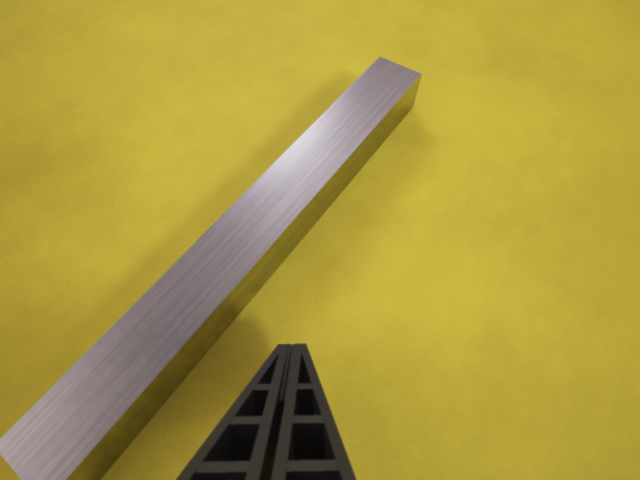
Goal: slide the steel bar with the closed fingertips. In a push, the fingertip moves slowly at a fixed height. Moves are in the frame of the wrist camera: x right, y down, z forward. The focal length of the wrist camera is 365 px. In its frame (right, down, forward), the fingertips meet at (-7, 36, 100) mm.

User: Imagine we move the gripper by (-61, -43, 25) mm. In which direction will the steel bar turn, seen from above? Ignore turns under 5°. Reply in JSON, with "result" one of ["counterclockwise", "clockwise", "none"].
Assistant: {"result": "clockwise"}

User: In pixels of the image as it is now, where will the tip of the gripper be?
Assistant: (122, 220)

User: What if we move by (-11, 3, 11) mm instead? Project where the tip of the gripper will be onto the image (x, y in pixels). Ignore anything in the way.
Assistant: (259, 368)
